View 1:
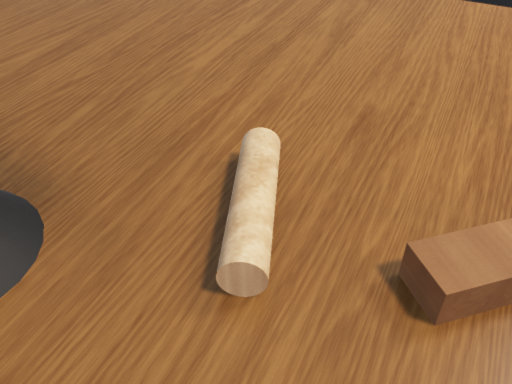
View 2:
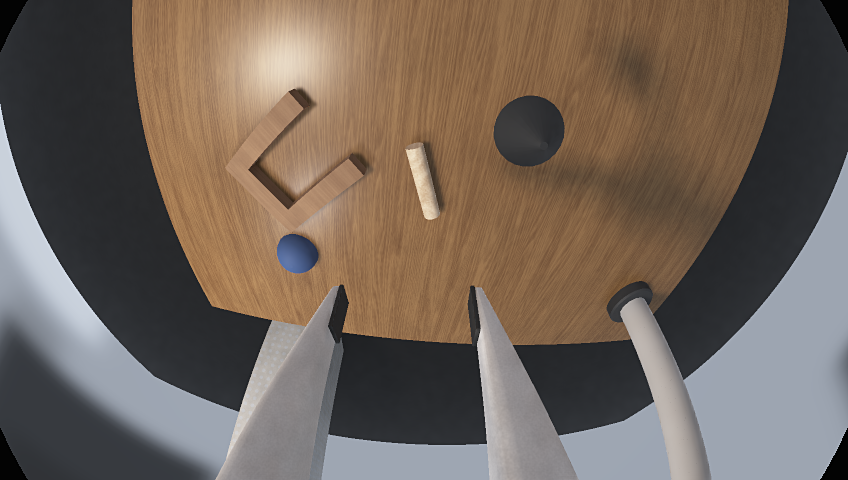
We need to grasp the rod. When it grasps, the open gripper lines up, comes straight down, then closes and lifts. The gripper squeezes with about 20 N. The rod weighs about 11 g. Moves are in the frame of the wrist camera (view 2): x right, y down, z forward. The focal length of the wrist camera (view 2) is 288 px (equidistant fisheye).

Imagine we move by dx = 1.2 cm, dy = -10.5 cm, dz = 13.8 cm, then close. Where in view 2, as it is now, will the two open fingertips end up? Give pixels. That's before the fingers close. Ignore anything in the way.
(399, 156) and (458, 156)

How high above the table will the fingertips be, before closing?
0.7 cm

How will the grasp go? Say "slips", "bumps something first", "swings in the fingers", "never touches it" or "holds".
holds

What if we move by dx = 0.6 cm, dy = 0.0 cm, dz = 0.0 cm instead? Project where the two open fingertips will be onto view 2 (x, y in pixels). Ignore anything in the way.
(358, 294) and (481, 294)

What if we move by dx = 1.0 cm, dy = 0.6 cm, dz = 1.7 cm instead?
(374, 299) and (483, 299)

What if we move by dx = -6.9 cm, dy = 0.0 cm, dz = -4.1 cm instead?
(173, 299) and (277, 313)

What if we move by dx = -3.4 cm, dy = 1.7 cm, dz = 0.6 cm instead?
(289, 320) and (396, 326)

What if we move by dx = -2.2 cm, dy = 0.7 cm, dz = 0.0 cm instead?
(304, 305) and (421, 309)

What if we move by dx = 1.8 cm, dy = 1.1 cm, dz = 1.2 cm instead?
(387, 310) and (499, 309)

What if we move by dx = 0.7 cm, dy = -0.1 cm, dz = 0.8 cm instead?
(364, 288) and (480, 288)

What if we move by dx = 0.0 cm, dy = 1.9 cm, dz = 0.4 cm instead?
(350, 330) and (466, 332)
